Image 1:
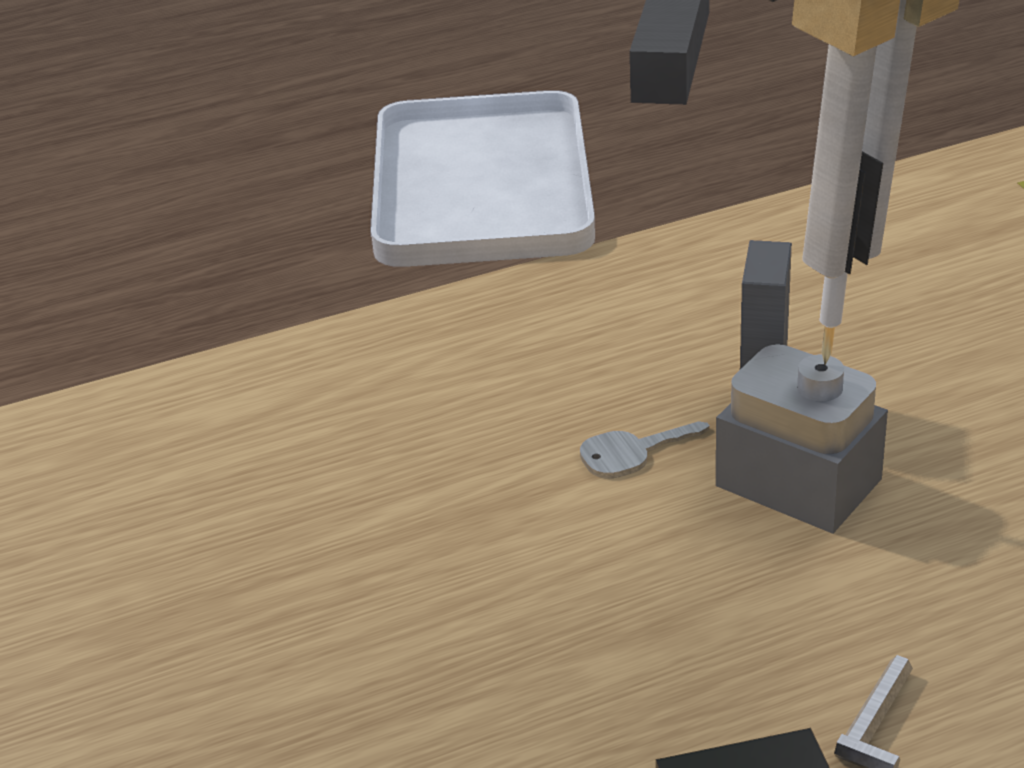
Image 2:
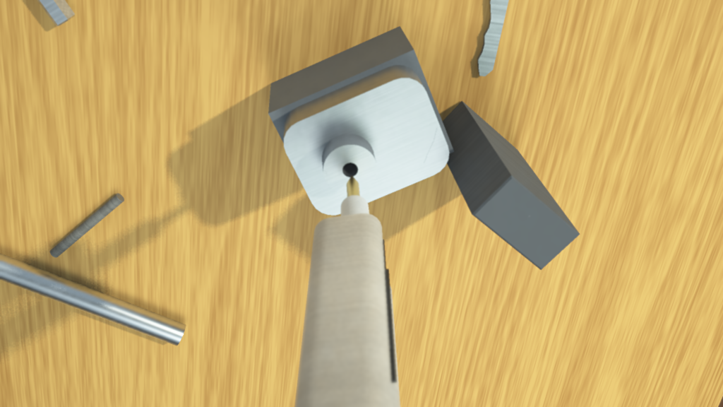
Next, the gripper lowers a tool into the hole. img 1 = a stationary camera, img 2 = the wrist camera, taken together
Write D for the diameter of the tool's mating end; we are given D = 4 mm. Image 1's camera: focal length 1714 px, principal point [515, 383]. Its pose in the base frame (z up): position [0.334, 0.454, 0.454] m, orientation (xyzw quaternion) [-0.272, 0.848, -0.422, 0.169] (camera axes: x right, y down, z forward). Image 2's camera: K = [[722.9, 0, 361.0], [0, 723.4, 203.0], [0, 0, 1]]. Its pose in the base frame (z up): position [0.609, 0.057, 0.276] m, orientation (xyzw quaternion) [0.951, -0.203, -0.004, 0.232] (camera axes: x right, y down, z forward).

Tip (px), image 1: [825, 364]
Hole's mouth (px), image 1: [821, 367]
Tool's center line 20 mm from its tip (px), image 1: [830, 322]
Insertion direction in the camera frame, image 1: [0.06, 0.81, 0.59]
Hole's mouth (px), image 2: [350, 169]
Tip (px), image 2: [352, 176]
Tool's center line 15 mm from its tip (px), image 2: [353, 198]
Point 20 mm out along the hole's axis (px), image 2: [355, 196]
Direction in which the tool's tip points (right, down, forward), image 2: [-0.05, -0.47, 0.88]
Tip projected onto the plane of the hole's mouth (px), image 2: [351, 176]
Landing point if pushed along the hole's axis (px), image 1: [825, 365]

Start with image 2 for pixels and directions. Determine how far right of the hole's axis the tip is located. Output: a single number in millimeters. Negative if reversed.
0.2

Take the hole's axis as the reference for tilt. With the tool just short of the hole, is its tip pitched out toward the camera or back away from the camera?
Out toward the camera

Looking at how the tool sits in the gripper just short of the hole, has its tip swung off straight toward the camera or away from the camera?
Its tip has swung 2° toward the camera.

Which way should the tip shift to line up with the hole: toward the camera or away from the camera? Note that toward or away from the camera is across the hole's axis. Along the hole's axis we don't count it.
Toward

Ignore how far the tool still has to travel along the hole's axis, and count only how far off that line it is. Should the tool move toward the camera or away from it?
toward
